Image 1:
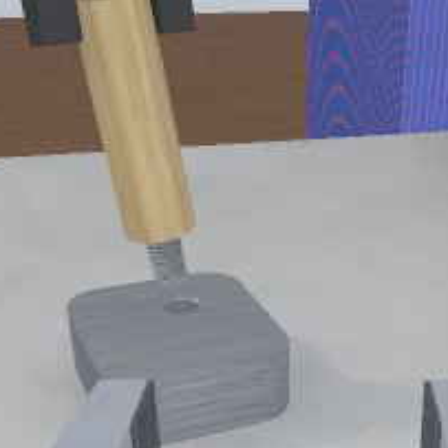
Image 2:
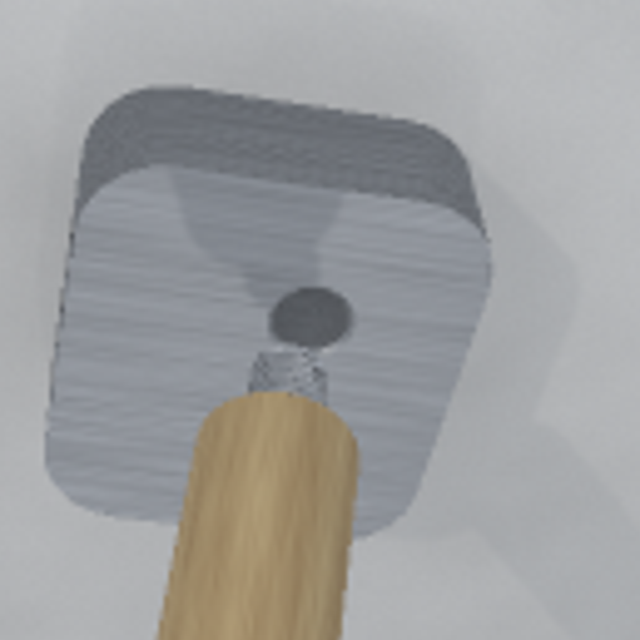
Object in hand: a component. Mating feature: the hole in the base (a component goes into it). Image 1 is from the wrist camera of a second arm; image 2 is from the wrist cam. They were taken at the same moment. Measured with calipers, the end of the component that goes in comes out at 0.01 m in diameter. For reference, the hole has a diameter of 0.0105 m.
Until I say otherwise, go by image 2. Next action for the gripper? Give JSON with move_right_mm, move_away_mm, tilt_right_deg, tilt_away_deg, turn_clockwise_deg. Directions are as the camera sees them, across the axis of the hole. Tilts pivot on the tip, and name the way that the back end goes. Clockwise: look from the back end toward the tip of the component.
{"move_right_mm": 3.4, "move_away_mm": -0.1, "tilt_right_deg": 8, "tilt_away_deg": 1, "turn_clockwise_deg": 0}
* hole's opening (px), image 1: [182, 305]
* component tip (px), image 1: [171, 277]
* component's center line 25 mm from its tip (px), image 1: [153, 197]
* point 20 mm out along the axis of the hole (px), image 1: [178, 242]
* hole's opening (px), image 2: [311, 322]
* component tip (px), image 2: [289, 372]
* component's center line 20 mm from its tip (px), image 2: [273, 476]
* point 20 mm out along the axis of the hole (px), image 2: [320, 419]
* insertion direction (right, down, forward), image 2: [0.00, -0.67, 0.74]
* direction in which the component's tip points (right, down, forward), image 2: [0.14, -0.66, 0.73]
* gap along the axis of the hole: 10.0 mm
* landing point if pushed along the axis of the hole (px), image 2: [285, 326]
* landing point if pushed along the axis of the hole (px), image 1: [173, 308]
